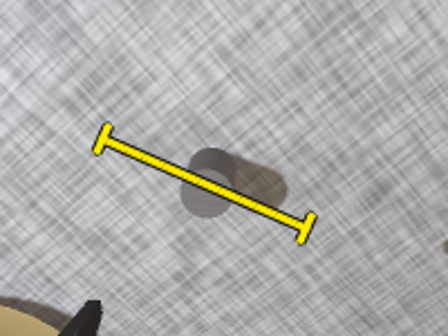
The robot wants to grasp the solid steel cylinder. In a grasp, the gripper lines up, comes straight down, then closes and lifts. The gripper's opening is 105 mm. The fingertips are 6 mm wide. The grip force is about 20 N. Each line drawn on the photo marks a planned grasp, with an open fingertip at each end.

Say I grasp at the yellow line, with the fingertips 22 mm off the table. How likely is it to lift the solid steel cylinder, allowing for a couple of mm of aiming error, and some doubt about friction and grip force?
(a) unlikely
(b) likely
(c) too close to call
b
